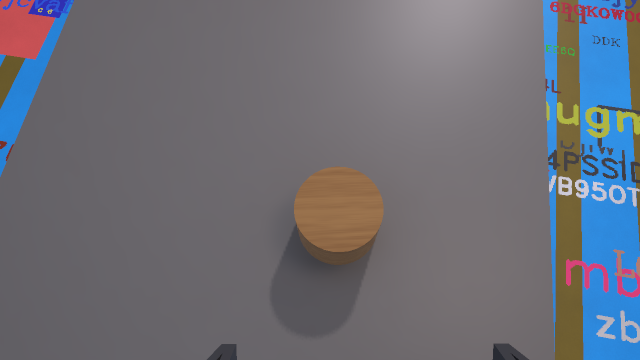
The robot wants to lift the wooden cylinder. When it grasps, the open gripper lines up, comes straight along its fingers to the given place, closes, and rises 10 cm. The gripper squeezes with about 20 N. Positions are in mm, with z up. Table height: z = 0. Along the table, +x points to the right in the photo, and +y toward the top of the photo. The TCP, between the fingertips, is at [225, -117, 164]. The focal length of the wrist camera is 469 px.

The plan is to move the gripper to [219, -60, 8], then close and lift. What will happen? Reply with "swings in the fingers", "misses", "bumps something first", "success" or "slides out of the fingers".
slides out of the fingers

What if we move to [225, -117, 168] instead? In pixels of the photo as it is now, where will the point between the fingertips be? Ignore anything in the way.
[365, 353]

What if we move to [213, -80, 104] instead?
[322, 260]

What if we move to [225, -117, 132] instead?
[357, 355]
